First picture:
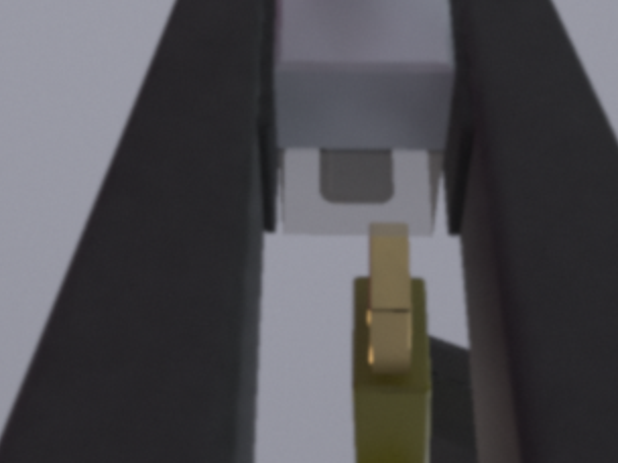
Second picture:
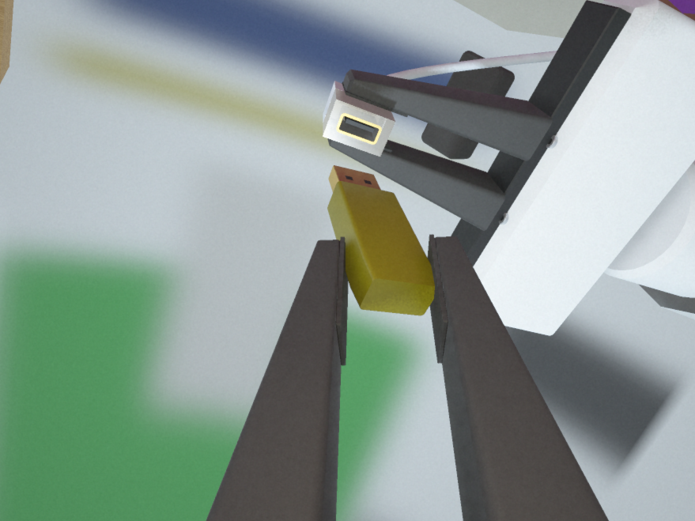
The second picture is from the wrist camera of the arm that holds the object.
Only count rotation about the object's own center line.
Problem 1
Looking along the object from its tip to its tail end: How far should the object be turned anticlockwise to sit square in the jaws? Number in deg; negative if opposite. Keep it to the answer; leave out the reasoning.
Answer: -23
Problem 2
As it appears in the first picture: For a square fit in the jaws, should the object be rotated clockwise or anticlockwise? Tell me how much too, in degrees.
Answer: 23° clockwise
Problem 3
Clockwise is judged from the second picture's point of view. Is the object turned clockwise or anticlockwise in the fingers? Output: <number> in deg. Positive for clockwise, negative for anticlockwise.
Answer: 23
